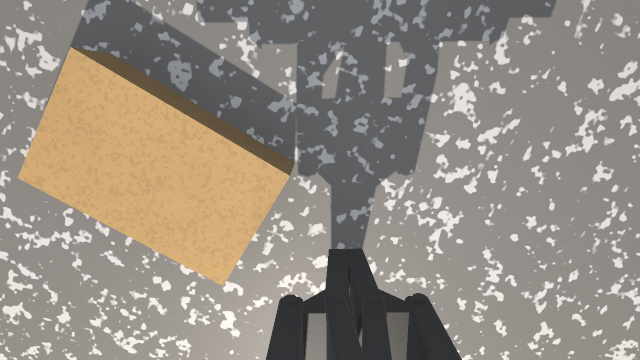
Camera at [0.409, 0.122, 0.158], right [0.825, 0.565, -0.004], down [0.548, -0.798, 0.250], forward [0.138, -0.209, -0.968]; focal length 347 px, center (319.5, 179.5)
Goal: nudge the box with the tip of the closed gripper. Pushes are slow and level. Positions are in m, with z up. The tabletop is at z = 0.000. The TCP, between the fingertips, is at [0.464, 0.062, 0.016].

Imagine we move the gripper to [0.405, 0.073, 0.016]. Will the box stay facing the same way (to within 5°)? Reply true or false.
false

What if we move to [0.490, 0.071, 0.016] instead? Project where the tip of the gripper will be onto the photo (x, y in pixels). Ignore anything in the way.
[403, 288]

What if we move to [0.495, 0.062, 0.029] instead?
[407, 325]
